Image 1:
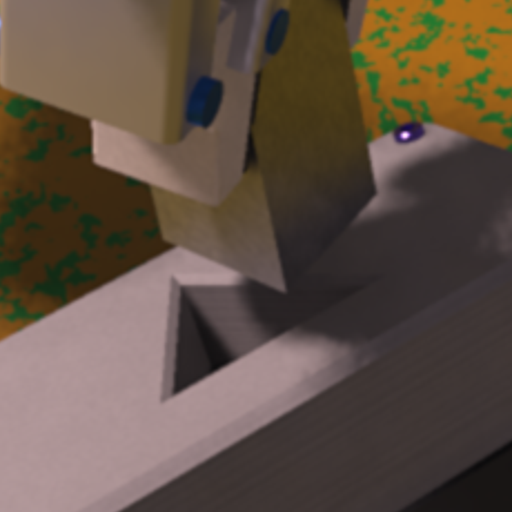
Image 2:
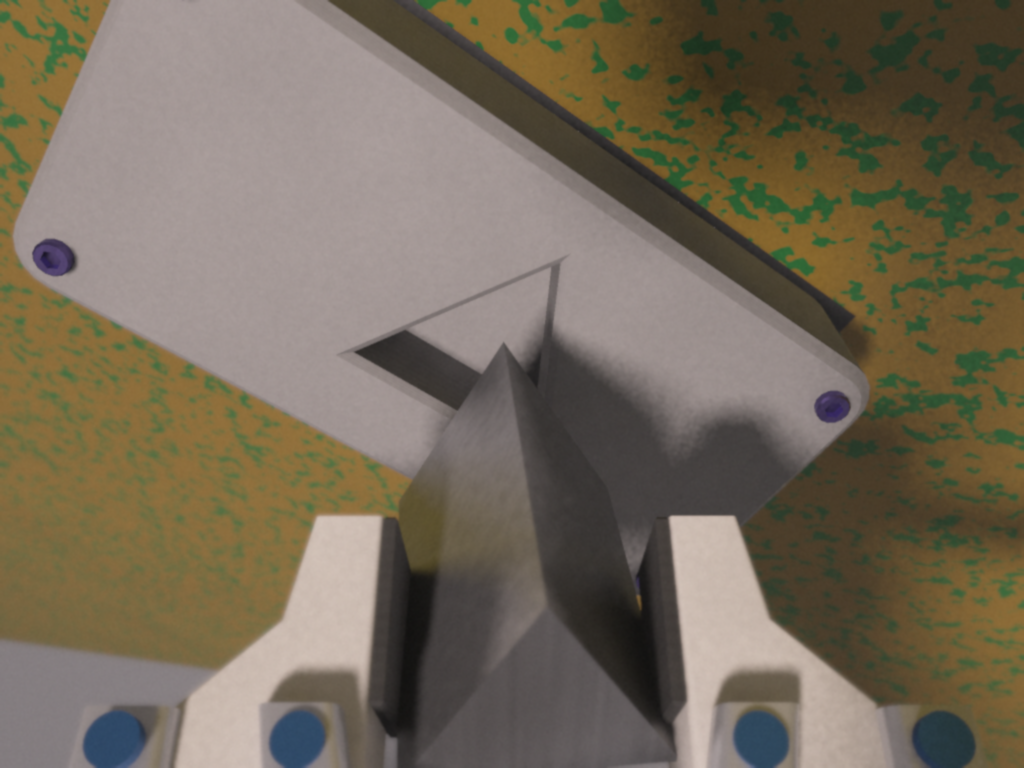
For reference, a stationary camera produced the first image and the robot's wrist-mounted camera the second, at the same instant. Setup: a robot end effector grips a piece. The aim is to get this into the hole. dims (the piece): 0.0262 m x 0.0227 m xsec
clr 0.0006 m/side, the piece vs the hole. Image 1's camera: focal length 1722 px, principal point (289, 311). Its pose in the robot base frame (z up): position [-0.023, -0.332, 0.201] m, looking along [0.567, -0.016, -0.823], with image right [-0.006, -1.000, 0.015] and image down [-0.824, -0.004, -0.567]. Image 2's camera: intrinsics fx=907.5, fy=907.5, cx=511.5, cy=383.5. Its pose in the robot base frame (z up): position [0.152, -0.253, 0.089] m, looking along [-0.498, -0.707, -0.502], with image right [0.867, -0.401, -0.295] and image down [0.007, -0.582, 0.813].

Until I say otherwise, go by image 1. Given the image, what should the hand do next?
Swing the piece's rear end 6.0° to the left and 2.6° toward the viewer, pivoting on its leading end. Roll it 34.7° clockwise, as seen from its rear end. Shift the piece 6.9 mm to the left and 1.5 mm away from the viewer. Then slide it straight in.
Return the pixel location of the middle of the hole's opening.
(239, 314)
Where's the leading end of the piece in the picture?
(275, 240)
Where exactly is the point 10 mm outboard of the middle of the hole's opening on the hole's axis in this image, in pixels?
(213, 242)
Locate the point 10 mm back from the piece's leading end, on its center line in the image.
(258, 160)
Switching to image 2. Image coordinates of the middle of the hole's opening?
(483, 365)
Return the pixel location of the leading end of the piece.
(503, 447)
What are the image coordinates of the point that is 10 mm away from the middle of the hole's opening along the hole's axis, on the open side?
(481, 409)
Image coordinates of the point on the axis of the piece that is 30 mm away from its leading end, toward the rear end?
(532, 651)
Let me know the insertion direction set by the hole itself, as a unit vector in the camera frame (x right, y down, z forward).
[0.00, -0.53, 0.85]
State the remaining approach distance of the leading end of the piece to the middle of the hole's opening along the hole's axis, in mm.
8.3 mm
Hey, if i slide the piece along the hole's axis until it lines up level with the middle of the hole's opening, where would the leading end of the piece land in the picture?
(504, 409)
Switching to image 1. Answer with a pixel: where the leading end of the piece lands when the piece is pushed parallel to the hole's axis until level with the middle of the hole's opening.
(295, 301)
